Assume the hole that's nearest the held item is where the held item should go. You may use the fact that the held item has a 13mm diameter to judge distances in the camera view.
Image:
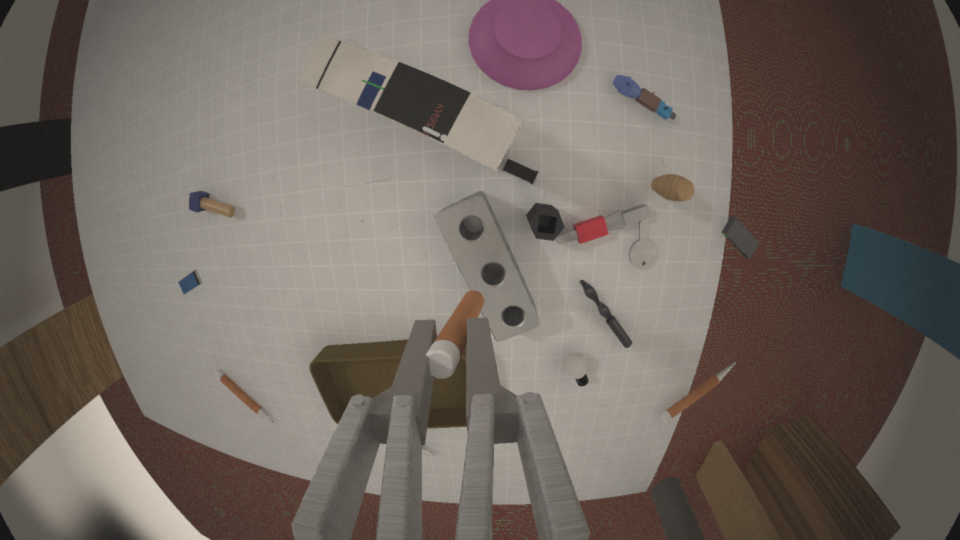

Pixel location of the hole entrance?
[493, 275]
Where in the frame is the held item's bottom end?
[480, 287]
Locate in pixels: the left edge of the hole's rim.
[481, 273]
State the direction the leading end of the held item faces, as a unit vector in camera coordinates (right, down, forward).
[0.15, -0.22, 0.96]
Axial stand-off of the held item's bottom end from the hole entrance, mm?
24.2 mm
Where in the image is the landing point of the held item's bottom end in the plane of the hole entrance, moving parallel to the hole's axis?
[482, 275]
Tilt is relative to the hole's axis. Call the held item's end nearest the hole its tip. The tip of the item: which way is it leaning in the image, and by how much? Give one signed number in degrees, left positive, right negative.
-6°
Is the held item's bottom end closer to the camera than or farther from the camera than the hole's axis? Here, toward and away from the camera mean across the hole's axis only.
farther
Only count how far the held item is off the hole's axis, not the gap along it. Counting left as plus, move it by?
-8.0 mm
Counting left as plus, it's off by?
8.0 mm
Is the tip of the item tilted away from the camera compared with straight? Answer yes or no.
yes
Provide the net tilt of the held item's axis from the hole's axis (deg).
7
